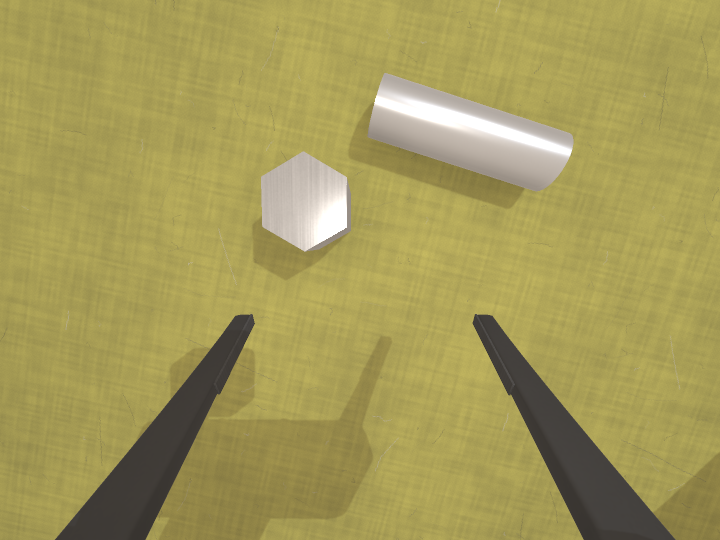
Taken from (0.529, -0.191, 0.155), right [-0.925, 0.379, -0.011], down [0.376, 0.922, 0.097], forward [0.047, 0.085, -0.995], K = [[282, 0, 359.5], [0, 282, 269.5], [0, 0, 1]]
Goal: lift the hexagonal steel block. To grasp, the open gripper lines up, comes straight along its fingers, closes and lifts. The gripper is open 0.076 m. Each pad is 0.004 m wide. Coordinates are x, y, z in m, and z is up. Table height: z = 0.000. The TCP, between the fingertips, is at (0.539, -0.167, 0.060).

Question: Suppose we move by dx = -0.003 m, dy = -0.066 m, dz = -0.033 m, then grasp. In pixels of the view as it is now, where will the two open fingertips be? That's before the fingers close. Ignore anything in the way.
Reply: (227, 160) and (398, 159)

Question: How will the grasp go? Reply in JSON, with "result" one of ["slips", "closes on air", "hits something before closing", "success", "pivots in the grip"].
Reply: {"result": "slips"}
